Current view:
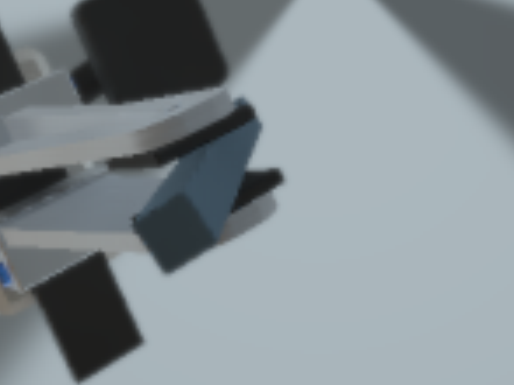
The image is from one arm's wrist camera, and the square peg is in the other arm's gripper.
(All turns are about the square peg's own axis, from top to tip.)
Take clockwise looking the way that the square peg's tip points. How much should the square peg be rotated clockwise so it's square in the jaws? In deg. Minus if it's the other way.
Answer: -9.5
